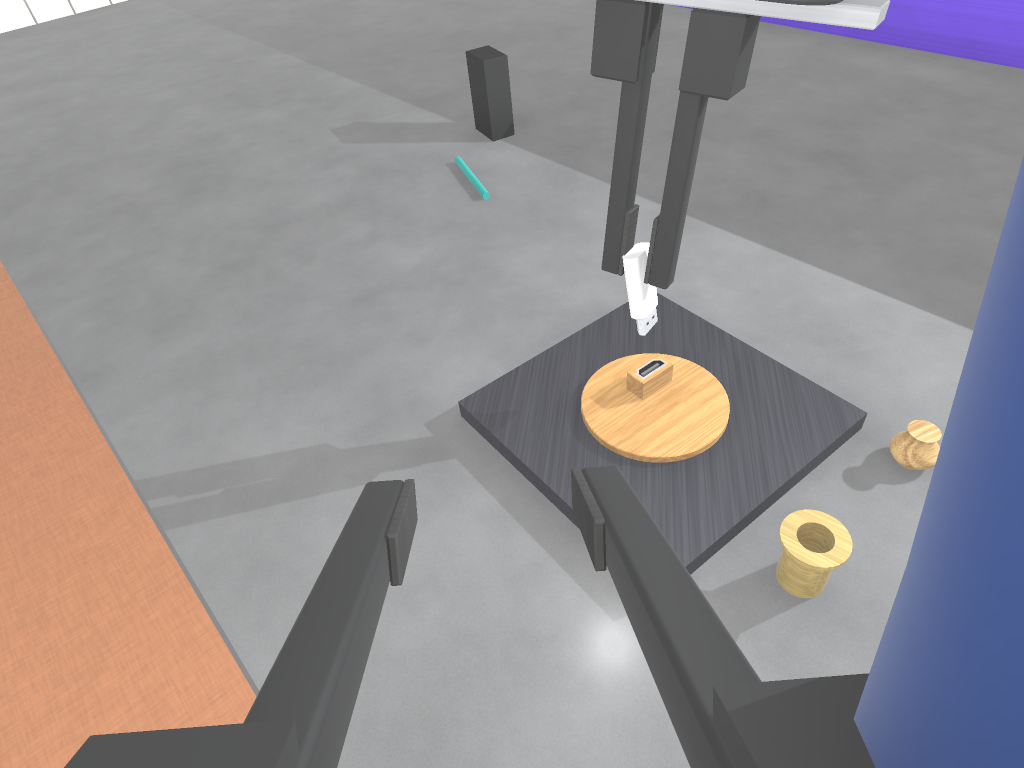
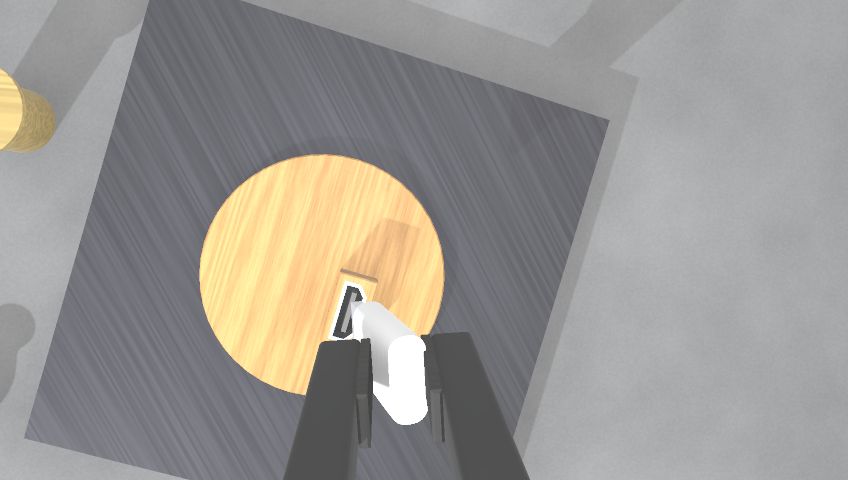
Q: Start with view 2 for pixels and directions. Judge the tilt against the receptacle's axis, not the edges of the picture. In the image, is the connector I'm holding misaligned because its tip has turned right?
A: No
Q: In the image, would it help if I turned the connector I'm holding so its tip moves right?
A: Yes
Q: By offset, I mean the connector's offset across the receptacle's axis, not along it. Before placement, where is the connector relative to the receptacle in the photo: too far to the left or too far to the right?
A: It's too far to the right.
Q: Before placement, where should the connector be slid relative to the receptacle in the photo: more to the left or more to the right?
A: It should be slid more to the left.
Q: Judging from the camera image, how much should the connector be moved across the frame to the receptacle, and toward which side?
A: 3.2 mm toward the left
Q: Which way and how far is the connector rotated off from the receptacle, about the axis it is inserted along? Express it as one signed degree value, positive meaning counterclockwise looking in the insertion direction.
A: +20°
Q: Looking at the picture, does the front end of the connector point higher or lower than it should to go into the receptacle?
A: higher
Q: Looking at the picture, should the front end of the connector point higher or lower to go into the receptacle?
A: lower
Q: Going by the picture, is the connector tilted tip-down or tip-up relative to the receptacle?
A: tip-up
